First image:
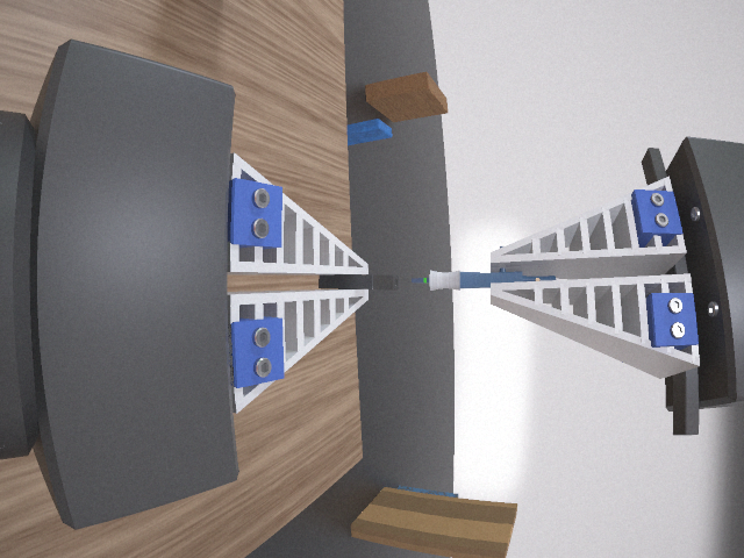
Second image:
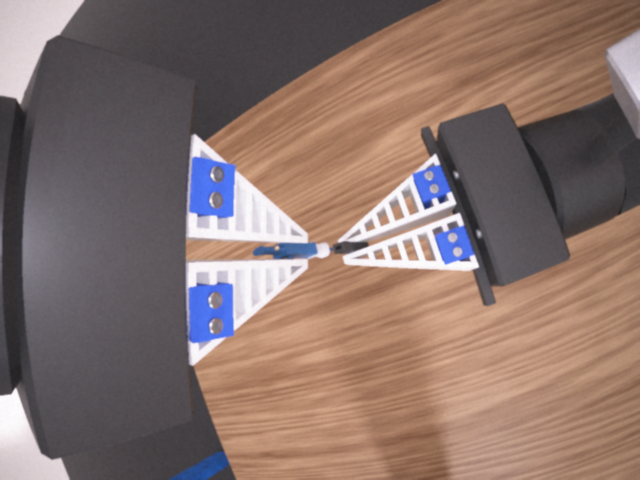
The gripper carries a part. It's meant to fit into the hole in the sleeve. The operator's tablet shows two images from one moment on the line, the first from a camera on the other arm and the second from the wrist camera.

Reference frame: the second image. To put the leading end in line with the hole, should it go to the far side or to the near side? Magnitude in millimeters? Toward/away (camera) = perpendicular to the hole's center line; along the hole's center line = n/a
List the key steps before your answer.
The second image: leading end at x=330, y=250, hole at x=338, y=247
The first image: leading end at x=412, y=280, hole at x=396, y=282
Let g be the gap along the axis, d the offset away from the second image's camera, and s the offset downward in the second image
s ≈ 1.4 mm
In the second image it looks 4.2 mm out along the axis: 0.54 g + 0.84 d - 0.01 s = 4.2
In the first image it looks 5.7 mm out along the axis: 0.98 g + 0.2 d + 0.07 s = 5.7
Solving: g = 5.4 mm, d = 1.5 mm
Final answer: 1.5 mm to the near side
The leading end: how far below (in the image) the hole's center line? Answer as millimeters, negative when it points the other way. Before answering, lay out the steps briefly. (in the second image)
Leading end at x=330, y=250, hole at x=338, y=247
Gap along the axis ≈ 5.5 mm
Pushed straight in, it lands at x=336, y=250
Its miss has a component of 2.5 px toward the bottom of the picture
Scale that way ≈ 1.84 px/mm
Offset = 2.5 / 1.84 = 1.4 mm
Final answer: 1.4
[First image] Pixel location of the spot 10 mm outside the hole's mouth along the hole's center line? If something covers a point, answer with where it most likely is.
x=423, y=282
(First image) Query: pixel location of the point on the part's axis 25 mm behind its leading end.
x=480, y=280
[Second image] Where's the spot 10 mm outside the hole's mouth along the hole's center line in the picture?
x=328, y=247
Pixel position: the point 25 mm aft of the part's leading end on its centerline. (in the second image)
x=300, y=250
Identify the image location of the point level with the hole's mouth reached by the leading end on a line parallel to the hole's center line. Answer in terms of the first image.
x=397, y=280
